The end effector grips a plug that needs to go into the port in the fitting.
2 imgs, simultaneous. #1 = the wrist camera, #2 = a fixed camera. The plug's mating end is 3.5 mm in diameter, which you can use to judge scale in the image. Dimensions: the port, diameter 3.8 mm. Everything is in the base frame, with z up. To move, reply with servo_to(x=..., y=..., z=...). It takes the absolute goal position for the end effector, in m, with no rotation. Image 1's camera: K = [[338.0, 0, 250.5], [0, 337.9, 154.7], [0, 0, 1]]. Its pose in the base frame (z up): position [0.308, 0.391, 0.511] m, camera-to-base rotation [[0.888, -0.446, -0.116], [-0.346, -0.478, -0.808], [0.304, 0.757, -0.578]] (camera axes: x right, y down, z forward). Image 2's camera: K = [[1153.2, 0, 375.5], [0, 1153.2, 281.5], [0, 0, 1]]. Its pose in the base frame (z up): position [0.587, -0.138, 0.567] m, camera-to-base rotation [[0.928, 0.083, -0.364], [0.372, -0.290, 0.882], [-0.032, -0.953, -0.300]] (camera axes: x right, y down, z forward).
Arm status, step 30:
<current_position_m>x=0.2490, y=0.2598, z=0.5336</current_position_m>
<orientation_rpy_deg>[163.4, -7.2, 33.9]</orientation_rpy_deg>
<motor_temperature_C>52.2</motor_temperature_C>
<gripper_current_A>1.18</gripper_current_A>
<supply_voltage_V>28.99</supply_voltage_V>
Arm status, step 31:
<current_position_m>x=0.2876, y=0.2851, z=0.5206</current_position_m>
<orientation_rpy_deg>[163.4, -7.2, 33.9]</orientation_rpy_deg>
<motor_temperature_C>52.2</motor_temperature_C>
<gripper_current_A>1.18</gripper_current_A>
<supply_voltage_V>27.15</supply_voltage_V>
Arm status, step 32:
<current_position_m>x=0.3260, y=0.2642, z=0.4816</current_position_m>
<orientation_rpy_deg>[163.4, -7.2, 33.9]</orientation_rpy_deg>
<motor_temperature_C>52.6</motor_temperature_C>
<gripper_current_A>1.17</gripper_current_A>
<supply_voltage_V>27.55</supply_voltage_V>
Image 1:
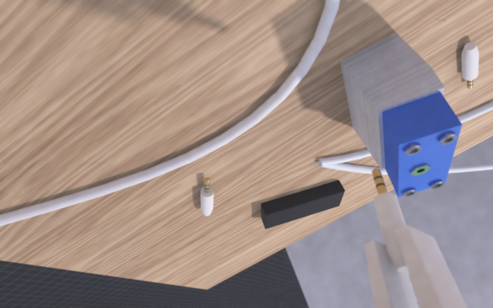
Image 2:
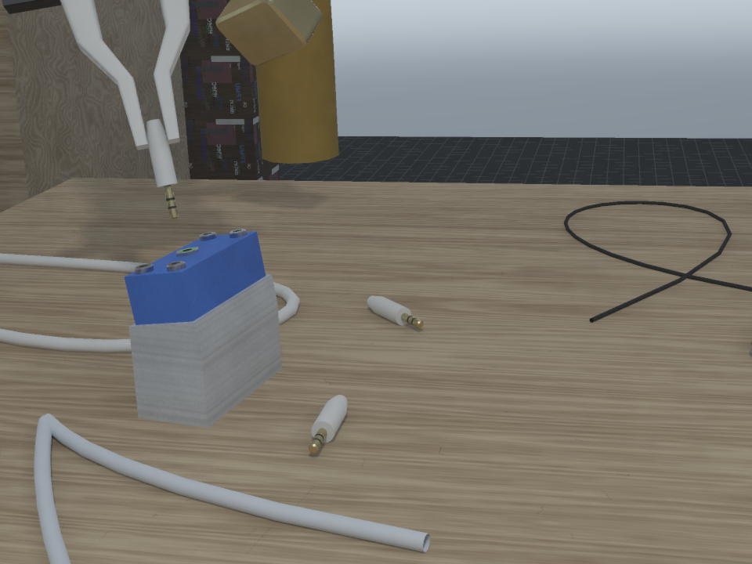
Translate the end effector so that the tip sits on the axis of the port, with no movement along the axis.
servo_to(x=0.3484, y=0.2342, z=0.4851)
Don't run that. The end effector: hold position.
servo_to(x=0.3260, y=0.2642, z=0.4816)
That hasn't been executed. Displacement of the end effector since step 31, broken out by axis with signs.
x=0.0384, y=-0.0209, z=-0.0390
